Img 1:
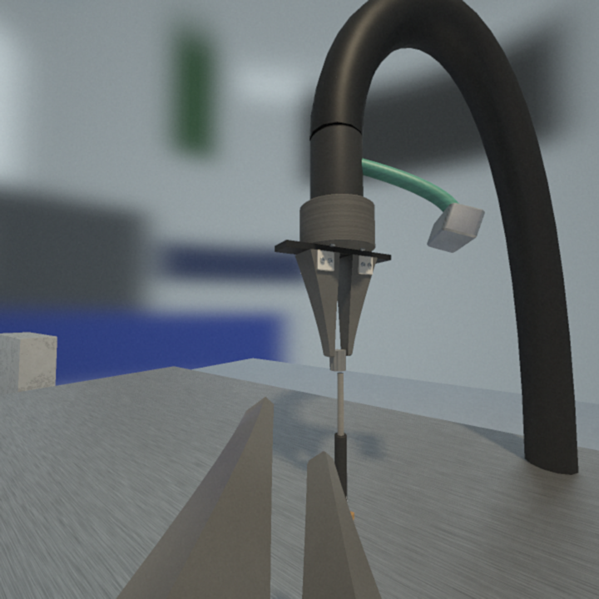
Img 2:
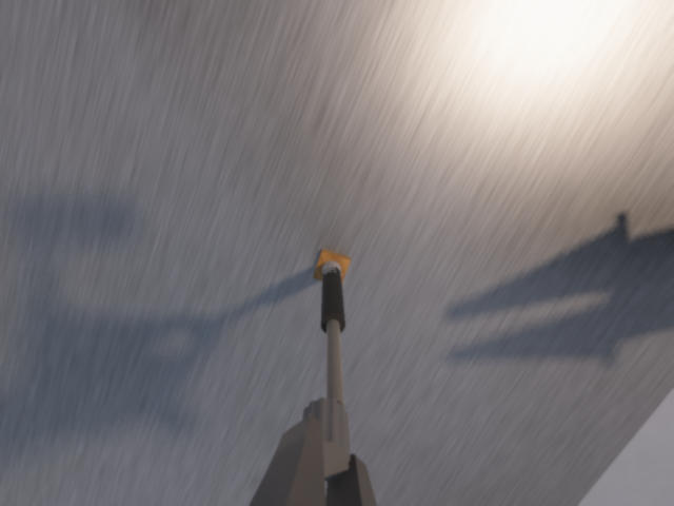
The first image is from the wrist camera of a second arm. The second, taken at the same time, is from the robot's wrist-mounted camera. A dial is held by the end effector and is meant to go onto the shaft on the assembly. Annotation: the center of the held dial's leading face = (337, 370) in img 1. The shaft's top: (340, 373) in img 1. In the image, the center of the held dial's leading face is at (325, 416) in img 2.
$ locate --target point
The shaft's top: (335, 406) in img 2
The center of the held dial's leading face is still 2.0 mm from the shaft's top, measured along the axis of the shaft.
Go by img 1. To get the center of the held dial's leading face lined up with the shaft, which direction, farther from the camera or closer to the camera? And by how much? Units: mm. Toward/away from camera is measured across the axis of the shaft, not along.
3.5 mm closer

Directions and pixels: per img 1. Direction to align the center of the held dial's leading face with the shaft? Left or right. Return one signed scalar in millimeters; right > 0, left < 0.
2.3

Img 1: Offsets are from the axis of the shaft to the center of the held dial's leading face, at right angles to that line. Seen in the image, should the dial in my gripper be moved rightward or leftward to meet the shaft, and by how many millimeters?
Rightward, 2.3 mm

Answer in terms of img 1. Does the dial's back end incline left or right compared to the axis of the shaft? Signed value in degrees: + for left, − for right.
0
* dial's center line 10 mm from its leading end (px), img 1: (337, 359)
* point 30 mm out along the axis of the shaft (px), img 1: (340, 340)
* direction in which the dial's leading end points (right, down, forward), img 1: [0.00, 1.00, -0.06]
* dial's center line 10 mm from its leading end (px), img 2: (324, 439)
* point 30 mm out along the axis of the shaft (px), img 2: (337, 482)
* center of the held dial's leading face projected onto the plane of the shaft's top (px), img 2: (325, 412)
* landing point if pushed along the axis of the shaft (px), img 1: (337, 372)
